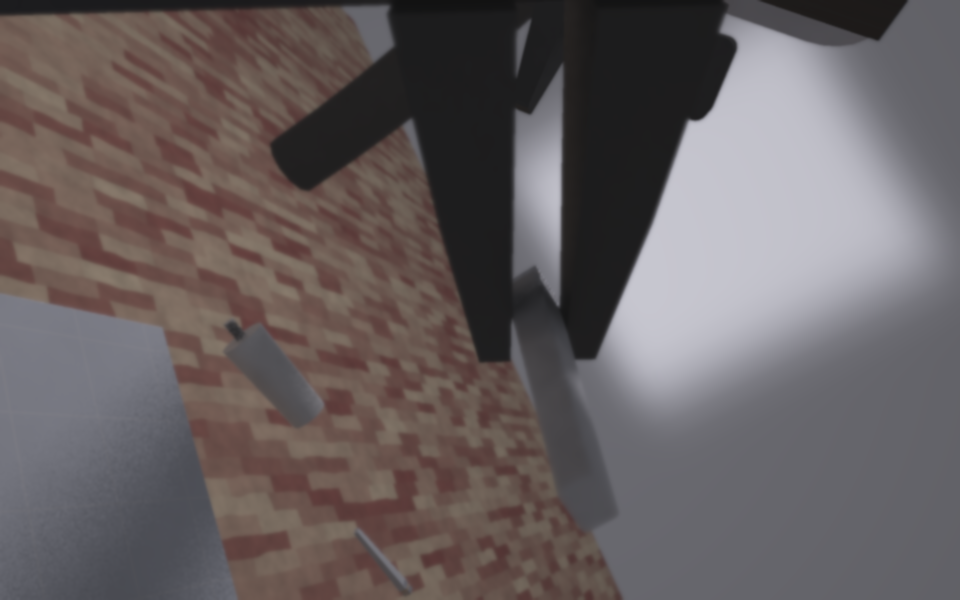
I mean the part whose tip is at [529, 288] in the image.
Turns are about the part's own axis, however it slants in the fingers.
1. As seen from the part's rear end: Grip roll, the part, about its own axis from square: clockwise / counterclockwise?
Counterclockwise
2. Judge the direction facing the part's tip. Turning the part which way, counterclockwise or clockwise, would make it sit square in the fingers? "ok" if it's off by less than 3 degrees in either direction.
Counterclockwise
